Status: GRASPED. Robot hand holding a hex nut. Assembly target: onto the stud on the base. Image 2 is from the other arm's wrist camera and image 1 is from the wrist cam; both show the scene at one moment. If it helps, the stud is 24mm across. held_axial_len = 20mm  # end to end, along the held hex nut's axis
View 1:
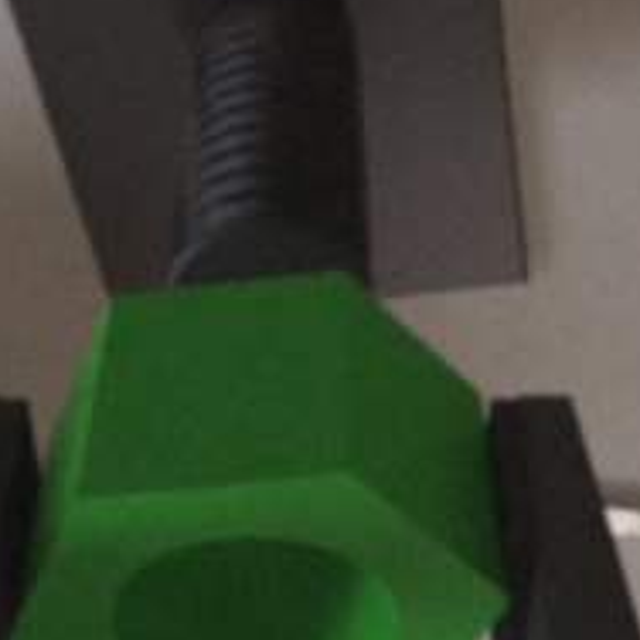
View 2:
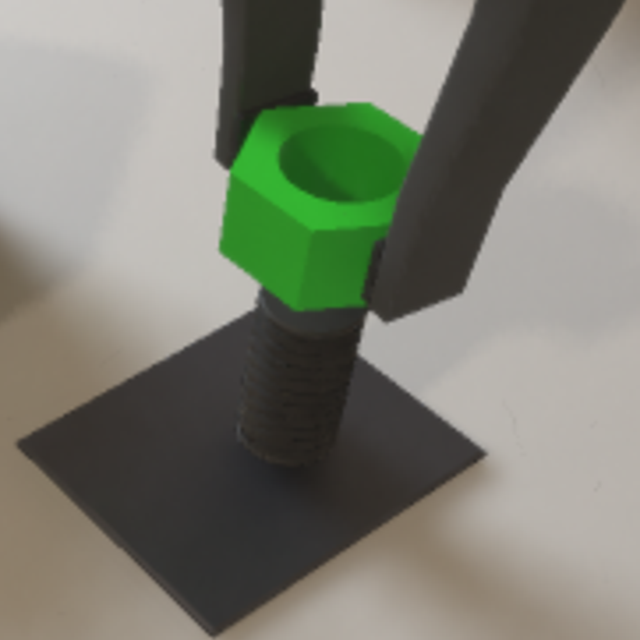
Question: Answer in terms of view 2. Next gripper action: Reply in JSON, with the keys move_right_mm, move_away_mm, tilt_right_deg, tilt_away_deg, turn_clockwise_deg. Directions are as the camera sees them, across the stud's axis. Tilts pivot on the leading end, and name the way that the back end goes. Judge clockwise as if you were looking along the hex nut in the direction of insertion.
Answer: {"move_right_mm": 0.2, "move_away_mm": -0.2, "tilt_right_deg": 0, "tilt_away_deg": 0, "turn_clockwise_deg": 0}
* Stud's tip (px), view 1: (269, 299)
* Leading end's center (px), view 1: (262, 413)
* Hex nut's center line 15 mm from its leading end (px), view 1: (257, 561)
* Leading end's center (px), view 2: (324, 244)
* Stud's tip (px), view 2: (313, 296)
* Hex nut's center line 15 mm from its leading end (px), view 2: (337, 185)
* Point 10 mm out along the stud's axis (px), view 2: (321, 260)
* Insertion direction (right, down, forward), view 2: [0.01, 0.67, 0.74]
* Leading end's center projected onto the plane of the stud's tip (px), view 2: (313, 295)
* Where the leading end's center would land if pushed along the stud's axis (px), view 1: (267, 299)
